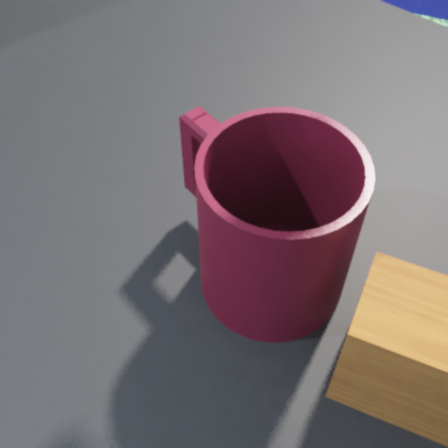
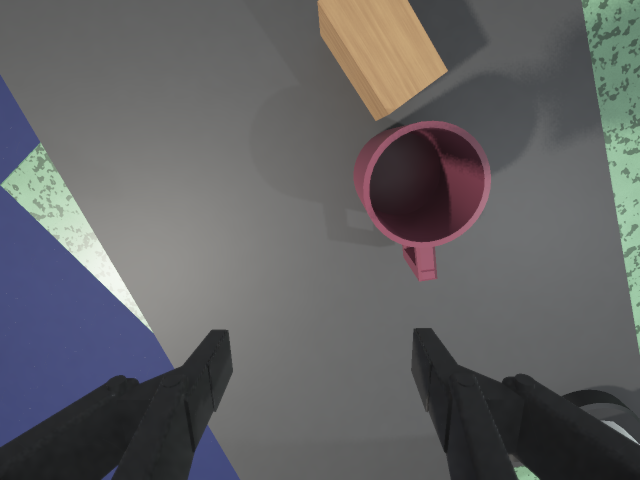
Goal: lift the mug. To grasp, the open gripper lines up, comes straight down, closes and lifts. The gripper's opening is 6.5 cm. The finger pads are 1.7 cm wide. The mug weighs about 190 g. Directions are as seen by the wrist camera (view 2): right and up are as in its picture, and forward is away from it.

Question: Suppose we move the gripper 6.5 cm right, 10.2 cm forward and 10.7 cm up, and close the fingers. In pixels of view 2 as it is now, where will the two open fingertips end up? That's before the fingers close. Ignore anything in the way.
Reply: [369, 139] and [468, 136]

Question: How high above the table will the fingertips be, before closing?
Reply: 4.3 cm

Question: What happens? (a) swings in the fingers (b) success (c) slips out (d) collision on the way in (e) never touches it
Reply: d

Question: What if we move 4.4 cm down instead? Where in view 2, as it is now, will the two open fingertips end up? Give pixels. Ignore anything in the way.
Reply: [230, 472] and [412, 474]

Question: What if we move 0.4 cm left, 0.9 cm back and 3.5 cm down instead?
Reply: [213, 462] and [408, 464]
